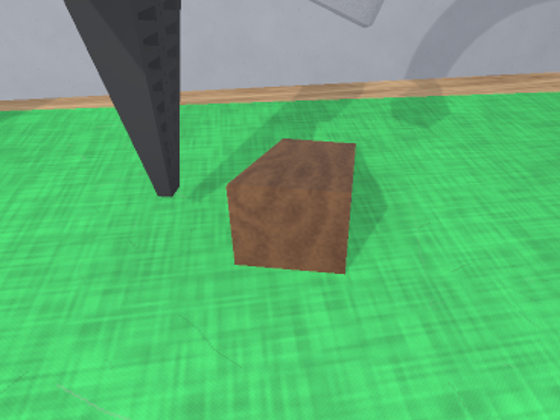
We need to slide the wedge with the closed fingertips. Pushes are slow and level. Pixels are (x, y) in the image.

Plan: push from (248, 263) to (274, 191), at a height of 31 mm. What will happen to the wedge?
It slides along with almost no turn.
